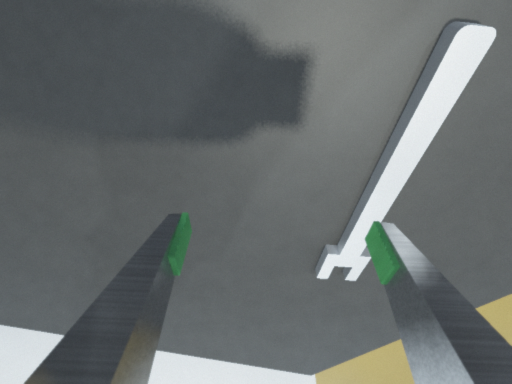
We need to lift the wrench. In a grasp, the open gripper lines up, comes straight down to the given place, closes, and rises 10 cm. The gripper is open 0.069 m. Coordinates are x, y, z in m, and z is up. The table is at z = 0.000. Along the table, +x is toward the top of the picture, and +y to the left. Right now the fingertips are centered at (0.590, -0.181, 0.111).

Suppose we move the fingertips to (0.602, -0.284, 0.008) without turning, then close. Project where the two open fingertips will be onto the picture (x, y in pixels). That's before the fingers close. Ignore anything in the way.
(379, 95) and (483, 100)

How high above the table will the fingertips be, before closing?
0.008 m

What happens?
It swings in the fingers, since they grip too far from its center of mass.
